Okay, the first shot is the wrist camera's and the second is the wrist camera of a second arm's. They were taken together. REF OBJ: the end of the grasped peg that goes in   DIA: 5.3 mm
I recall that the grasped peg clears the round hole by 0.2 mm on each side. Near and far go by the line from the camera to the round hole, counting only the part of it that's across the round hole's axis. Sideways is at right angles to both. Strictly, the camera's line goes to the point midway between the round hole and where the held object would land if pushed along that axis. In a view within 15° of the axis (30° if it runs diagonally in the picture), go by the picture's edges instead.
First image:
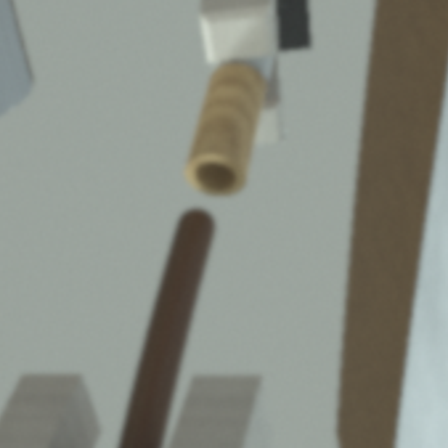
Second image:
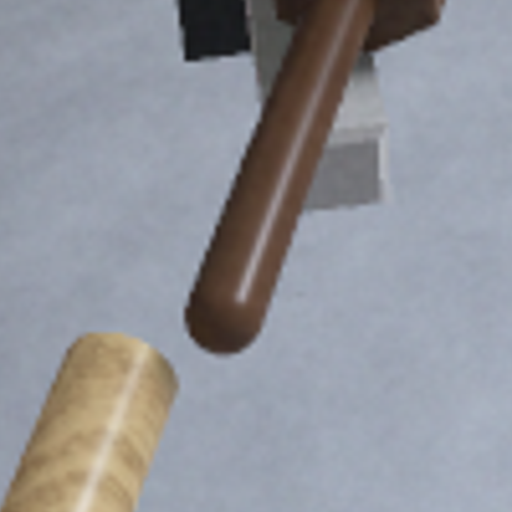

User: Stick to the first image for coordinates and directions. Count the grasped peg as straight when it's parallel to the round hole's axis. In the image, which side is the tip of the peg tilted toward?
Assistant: Right

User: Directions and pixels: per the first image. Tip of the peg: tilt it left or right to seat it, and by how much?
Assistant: Left by 3°

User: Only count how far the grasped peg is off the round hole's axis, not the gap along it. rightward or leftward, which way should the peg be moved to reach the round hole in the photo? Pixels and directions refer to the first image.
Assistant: rightward

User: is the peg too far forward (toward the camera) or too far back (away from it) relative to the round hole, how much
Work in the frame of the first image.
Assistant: too far back, 7.8 mm

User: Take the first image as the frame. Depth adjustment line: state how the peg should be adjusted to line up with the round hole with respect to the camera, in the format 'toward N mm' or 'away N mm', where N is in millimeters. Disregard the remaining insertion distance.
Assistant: toward 7.8 mm

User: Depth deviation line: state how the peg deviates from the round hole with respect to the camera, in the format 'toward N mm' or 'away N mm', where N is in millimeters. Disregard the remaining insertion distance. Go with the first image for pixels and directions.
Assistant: away 7.8 mm
